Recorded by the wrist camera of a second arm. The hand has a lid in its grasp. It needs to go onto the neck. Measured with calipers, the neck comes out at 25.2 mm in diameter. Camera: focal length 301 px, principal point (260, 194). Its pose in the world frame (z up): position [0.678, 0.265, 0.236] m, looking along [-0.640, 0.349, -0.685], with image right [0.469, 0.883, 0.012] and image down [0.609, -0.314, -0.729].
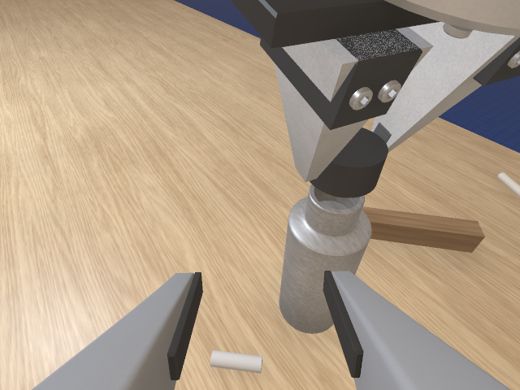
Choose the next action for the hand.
It's lined up and straight, so guide it straight on.

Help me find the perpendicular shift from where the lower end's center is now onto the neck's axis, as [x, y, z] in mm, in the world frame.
[0.5, 0.0, 0.0]

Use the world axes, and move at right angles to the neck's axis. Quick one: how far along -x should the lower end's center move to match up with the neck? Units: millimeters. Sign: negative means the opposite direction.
-0.5

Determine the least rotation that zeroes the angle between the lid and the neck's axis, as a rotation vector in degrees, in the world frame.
[0, 0, 0]

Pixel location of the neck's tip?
(336, 193)

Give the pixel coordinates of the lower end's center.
(340, 174)

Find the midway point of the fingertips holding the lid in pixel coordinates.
(342, 162)

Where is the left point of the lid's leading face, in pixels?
(306, 166)

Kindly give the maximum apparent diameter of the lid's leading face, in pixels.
73 px

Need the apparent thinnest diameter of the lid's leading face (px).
43 px

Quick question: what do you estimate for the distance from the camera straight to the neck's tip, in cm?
14.1 cm

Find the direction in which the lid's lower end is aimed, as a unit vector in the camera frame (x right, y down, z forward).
[-0.01, 0.73, 0.68]

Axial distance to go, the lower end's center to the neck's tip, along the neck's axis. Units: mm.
10.9 mm

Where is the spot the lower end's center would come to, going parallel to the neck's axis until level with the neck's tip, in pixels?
(336, 192)

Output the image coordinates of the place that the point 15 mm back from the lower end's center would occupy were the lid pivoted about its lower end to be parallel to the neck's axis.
(348, 144)
